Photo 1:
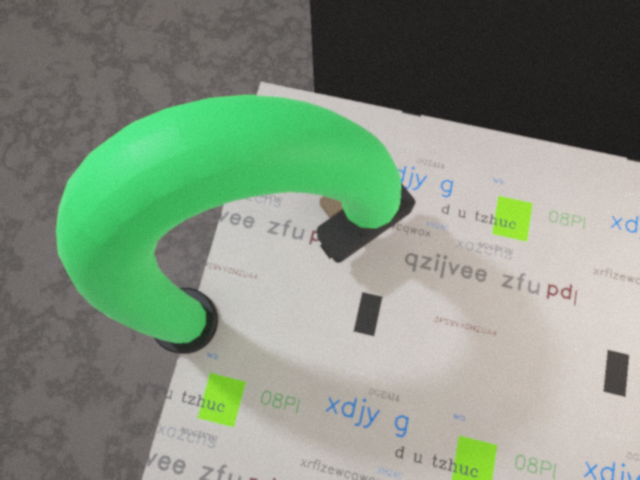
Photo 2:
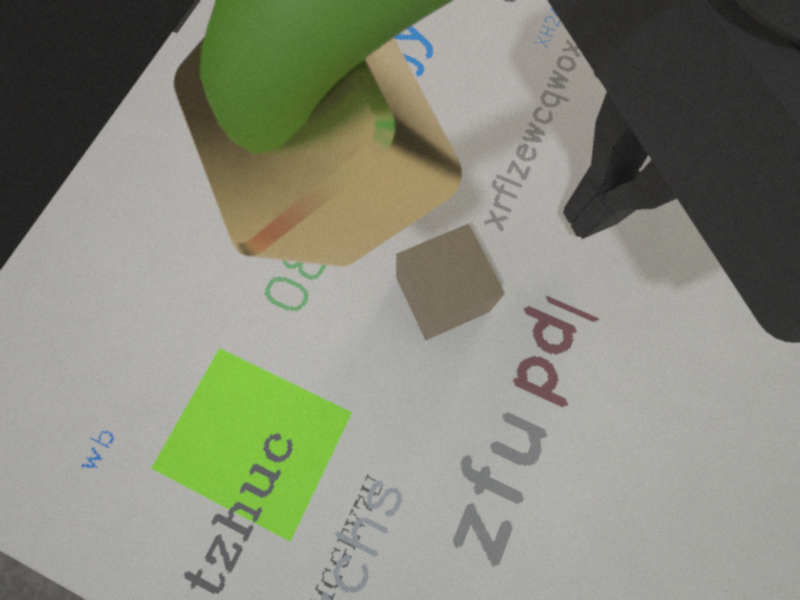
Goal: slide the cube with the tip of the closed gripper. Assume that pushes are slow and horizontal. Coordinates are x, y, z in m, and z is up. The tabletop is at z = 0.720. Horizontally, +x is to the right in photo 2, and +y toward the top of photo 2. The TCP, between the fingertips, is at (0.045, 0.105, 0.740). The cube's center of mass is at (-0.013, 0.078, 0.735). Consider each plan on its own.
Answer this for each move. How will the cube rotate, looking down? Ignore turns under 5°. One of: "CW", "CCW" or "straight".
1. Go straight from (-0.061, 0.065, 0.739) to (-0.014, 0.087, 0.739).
CW
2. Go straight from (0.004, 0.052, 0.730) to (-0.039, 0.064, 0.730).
CW
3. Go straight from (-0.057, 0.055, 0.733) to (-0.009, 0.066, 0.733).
CCW
